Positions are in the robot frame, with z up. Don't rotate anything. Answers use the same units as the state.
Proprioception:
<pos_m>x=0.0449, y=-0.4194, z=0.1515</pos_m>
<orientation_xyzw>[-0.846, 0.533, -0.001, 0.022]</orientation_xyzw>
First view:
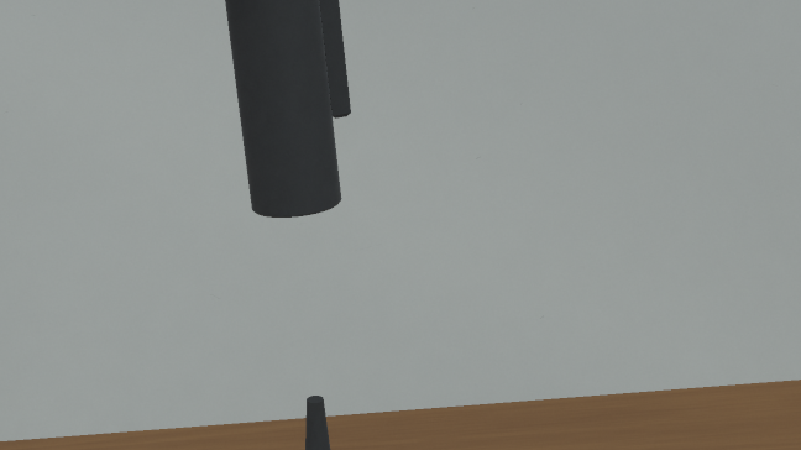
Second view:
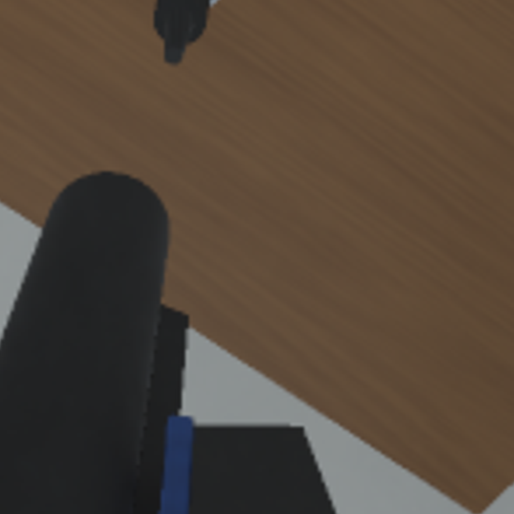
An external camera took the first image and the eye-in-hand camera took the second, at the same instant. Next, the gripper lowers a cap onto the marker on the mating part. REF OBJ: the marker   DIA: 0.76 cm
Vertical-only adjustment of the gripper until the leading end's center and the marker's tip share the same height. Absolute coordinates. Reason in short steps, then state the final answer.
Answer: Now at x=0.0449, y=-0.4194, z=0.1515
Move by x=0.0000, y=0.0000, z=-0.0300
x: 0.0449 + 0.0000 = 0.0449
y: -0.4194 + 0.0000 = -0.4194
z: 0.1515 - 0.0300 = 0.1215
So: x=0.0449, y=-0.4194, z=0.1215
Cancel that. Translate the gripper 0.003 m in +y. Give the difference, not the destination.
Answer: x=0.0000, y=0.0030, z=0.0000
